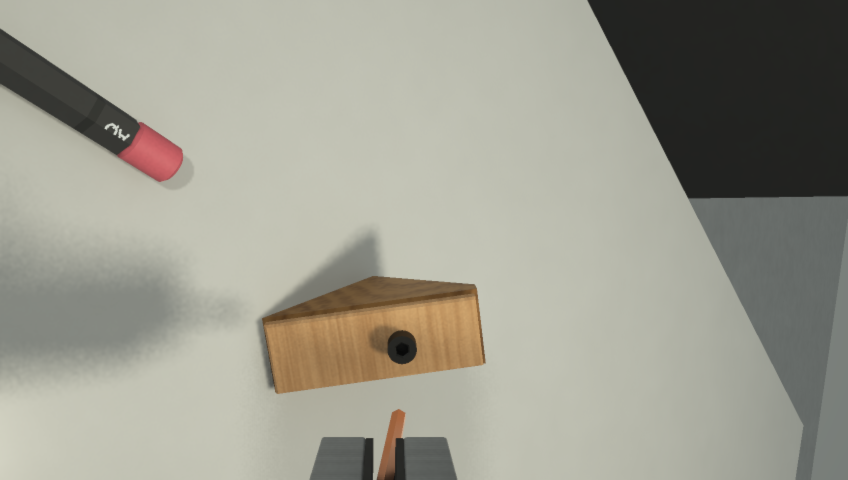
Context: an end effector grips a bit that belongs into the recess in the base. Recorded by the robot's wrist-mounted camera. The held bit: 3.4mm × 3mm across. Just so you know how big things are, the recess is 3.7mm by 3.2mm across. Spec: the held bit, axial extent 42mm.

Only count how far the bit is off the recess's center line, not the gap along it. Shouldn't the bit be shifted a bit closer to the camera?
Yes
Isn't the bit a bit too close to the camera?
No
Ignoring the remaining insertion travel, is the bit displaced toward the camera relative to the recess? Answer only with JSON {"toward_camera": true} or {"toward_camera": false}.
{"toward_camera": false}
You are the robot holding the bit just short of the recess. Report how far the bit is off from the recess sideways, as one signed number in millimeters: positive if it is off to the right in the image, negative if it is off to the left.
-1.5 mm
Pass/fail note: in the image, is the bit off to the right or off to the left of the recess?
Off to the left
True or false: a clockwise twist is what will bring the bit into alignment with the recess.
False
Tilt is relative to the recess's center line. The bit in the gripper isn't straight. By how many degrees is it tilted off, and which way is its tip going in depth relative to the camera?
4°, tip away from the camera
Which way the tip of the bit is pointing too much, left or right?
It points too much to the right.
